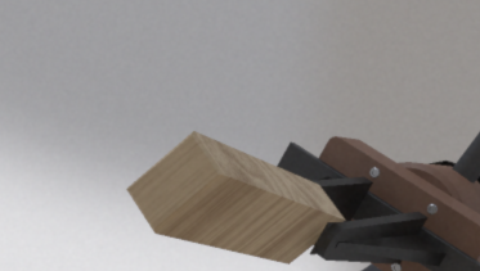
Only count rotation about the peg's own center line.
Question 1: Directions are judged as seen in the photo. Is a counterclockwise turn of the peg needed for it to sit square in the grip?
Yes
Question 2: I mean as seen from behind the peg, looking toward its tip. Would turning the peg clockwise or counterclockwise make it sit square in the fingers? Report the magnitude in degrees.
Clockwise, 19°
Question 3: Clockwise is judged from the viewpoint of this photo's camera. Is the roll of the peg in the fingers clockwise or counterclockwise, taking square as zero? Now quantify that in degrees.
Clockwise, 19°
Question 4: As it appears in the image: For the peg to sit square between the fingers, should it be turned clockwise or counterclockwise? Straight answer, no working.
Counterclockwise
